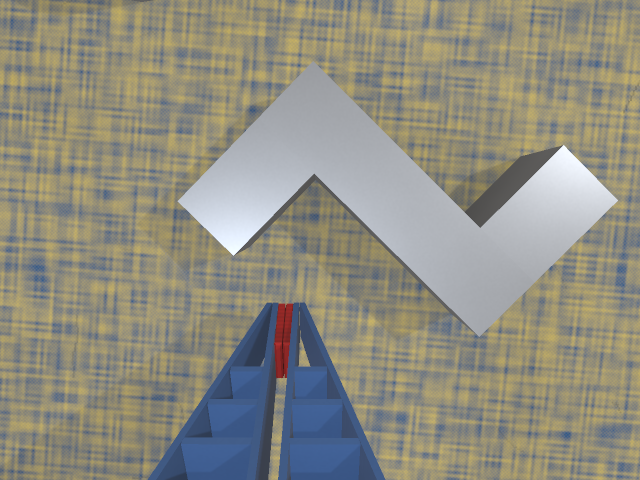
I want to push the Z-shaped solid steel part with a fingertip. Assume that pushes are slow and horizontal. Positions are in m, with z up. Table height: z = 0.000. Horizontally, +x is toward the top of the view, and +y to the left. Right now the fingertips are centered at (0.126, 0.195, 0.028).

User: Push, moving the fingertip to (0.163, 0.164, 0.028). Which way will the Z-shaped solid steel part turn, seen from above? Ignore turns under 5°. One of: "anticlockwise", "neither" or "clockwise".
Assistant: neither

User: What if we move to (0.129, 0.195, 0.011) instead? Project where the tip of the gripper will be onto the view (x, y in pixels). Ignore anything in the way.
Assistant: (290, 301)

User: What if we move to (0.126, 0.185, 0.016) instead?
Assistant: (323, 312)
